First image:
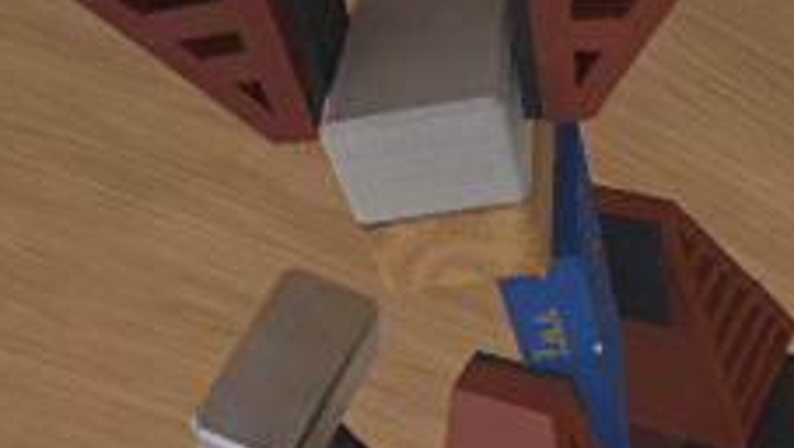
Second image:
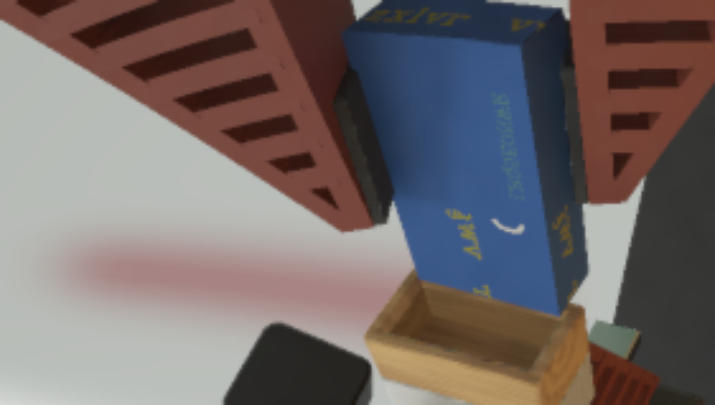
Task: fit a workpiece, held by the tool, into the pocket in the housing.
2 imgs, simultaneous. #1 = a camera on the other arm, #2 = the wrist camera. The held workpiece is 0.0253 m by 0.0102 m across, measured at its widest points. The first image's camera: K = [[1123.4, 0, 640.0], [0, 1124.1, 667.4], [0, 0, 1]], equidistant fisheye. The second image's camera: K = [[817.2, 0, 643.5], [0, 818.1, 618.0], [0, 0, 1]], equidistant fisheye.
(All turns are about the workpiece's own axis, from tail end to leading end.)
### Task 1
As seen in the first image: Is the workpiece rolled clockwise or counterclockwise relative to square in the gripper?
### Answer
counterclockwise
